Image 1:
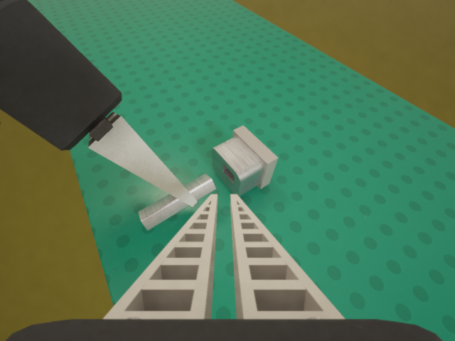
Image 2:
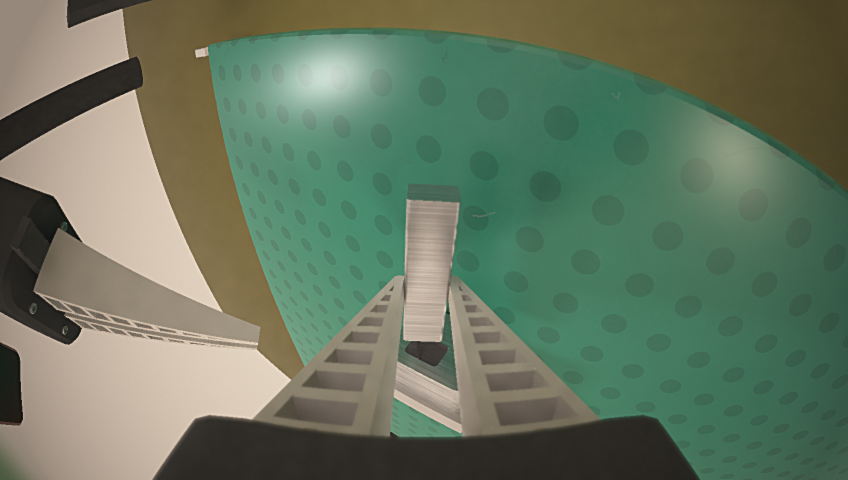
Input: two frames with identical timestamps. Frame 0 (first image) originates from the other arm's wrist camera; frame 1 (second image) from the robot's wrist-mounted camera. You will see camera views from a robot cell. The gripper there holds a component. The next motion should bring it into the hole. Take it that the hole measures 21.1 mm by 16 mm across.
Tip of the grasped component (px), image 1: (210, 181)
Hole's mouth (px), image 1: (228, 173)
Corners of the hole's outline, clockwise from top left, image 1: (222, 162), (234, 175), (233, 184), (222, 171)
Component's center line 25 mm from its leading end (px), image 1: (189, 193)
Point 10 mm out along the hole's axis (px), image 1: (220, 177)
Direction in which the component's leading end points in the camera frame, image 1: [0.83, -0.49, 0.27]
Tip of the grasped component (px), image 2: (422, 330)
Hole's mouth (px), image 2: (426, 349)
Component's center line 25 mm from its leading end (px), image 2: (425, 295)
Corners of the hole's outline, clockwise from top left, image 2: (418, 331), (450, 347), (435, 367), (403, 351)
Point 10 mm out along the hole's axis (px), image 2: (426, 339)
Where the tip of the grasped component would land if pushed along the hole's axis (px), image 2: (423, 354)
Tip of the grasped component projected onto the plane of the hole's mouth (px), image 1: (228, 171)
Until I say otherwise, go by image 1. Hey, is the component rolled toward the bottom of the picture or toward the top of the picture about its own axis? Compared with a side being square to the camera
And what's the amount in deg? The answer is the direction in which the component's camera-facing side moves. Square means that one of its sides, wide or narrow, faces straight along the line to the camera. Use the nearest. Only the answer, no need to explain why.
30 deg down
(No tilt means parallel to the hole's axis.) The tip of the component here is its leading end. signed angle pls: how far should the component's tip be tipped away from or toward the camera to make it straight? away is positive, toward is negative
+4°
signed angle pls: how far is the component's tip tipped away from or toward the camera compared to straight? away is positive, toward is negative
-4°
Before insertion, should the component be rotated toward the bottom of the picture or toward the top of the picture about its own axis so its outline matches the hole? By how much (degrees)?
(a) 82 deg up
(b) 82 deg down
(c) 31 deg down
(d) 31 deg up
c
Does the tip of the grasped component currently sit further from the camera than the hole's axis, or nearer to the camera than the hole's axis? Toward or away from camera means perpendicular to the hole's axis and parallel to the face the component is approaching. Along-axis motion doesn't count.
Nearer
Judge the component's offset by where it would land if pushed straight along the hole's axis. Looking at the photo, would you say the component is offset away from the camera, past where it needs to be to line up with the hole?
No
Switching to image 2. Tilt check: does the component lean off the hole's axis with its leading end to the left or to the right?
Left
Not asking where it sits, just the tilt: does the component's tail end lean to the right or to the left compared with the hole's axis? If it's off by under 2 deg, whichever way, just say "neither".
Right
